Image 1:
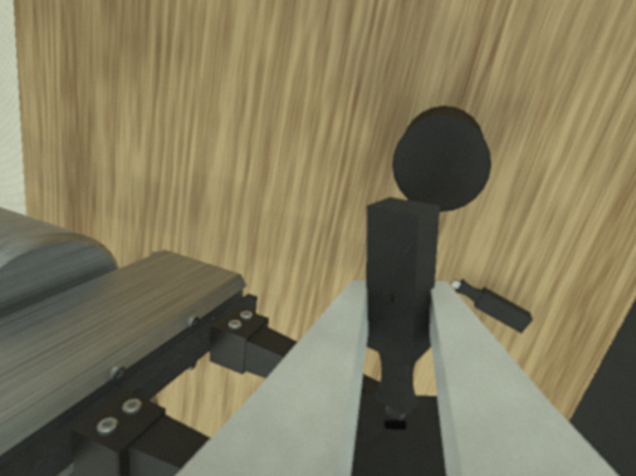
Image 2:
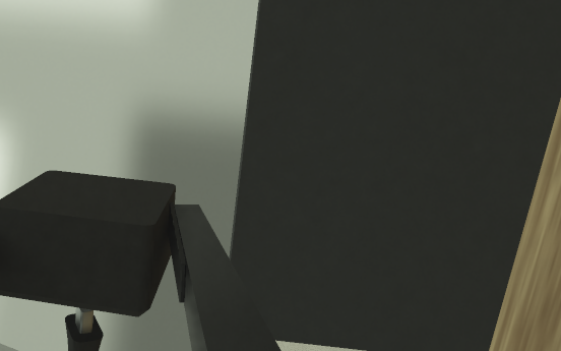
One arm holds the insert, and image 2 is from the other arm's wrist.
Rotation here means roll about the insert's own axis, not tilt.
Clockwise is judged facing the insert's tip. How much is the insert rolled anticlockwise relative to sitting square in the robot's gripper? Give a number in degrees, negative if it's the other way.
+32
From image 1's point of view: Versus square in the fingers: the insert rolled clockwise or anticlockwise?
Clockwise
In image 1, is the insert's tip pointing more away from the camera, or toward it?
Away
